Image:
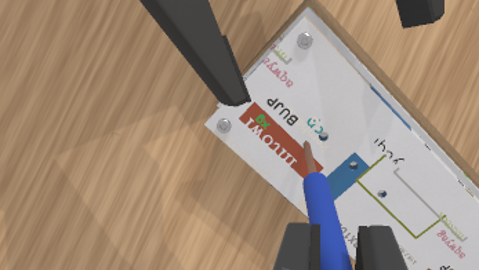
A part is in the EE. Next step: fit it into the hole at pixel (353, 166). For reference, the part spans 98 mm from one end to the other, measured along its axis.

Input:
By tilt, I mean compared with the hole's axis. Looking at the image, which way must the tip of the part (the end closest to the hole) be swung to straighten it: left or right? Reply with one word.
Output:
right
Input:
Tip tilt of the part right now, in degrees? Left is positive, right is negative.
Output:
+7°
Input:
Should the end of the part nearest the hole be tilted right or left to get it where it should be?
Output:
right
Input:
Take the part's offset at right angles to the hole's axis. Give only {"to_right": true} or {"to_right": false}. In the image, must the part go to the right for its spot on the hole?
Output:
{"to_right": true}
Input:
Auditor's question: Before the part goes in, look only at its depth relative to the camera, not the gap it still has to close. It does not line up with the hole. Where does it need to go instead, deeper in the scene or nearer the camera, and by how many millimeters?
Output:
Deeper in the scene, 10.3 mm
